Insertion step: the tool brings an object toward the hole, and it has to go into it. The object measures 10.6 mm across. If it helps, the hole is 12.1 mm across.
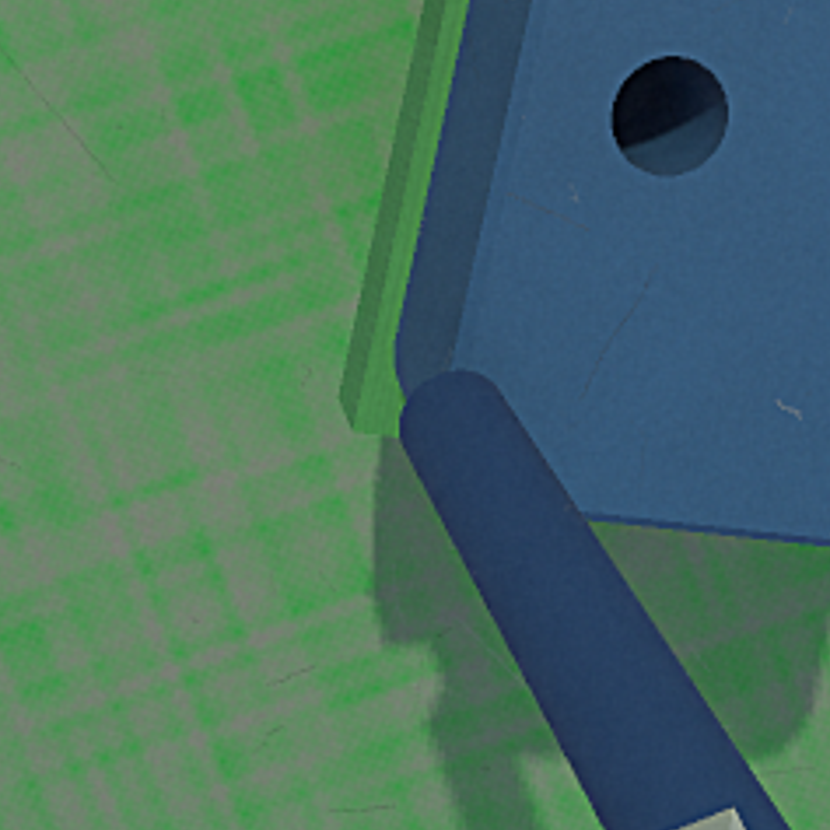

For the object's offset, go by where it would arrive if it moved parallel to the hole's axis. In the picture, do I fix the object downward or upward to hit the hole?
Fix it upward in the picture.
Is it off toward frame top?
No
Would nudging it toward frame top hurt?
No
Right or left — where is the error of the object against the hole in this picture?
Left
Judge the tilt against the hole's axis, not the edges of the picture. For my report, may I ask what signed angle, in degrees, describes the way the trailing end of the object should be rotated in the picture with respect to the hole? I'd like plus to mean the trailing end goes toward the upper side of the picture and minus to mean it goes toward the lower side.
+8°
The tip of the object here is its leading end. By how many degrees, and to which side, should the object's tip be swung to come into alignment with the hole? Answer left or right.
4 degrees, right
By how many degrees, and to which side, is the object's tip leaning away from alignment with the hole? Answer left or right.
4 degrees, left
